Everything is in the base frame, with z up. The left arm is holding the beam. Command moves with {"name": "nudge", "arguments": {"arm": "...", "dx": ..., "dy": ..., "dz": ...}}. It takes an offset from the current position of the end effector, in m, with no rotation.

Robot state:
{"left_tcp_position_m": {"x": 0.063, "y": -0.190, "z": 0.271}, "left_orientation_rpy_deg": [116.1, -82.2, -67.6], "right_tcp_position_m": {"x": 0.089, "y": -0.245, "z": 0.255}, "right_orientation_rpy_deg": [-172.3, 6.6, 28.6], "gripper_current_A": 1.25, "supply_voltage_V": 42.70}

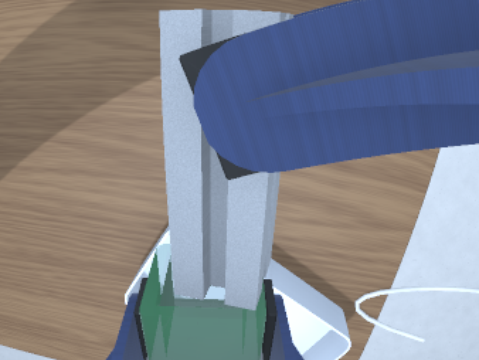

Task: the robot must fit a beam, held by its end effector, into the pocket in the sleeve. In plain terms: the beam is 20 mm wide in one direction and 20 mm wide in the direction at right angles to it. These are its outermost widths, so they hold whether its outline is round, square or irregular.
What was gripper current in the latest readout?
1.25 A

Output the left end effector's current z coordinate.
0.271
